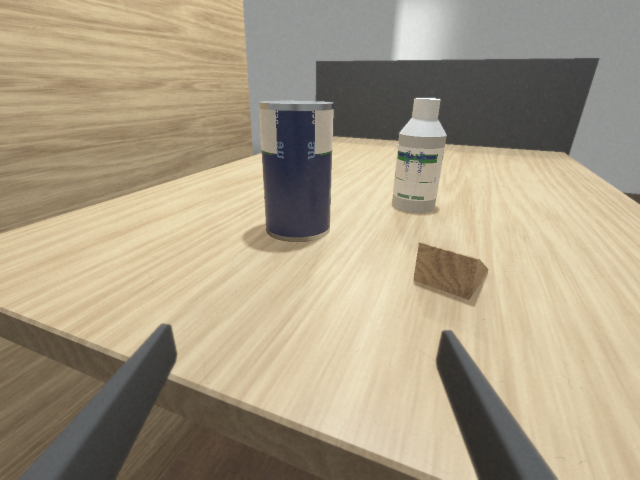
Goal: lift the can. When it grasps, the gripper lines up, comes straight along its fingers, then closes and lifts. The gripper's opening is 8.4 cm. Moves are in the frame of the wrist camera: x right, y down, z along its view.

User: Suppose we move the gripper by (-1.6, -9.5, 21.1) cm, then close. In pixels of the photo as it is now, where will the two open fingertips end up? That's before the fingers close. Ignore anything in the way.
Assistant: (253, 173) and (342, 175)

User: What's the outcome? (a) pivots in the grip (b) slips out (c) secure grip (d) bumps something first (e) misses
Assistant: c

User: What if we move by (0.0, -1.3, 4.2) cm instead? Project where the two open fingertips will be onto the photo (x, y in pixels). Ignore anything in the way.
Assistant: (215, 282) and (405, 286)

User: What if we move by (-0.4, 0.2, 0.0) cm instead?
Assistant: (161, 345) and (425, 351)

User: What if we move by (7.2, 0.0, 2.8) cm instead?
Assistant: (382, 319) and (592, 323)

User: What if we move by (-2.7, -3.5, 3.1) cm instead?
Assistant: (141, 231) and (346, 235)

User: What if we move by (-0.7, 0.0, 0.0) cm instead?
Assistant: (154, 340) and (417, 346)

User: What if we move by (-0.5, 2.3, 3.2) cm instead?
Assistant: (196, 371) and (400, 376)

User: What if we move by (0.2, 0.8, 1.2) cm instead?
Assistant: (193, 353) and (430, 358)
